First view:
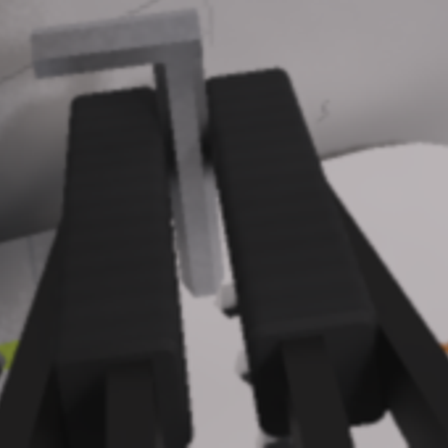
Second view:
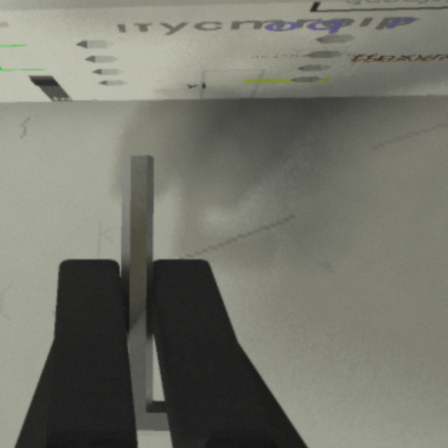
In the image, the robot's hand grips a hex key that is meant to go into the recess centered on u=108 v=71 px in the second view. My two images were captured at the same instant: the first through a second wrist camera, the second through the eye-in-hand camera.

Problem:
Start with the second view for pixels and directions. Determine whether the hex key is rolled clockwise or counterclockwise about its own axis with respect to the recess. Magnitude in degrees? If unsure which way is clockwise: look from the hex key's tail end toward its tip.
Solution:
8° clockwise

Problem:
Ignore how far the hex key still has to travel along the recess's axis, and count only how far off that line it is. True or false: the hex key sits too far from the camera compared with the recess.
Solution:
True

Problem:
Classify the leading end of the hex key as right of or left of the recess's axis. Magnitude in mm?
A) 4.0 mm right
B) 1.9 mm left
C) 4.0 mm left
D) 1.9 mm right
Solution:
A

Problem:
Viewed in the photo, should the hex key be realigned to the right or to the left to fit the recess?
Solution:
Left
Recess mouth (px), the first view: (255, 365)
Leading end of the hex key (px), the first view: (203, 281)
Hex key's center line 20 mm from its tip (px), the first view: (187, 146)
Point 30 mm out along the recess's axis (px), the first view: (236, 177)
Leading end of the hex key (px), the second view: (137, 155)
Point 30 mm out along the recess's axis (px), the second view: (108, 301)
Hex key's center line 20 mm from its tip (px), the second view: (136, 307)
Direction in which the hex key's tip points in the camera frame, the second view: [0.01, -0.98, 0.19]
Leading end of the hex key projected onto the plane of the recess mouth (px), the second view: (137, 76)
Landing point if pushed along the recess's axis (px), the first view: (211, 343)
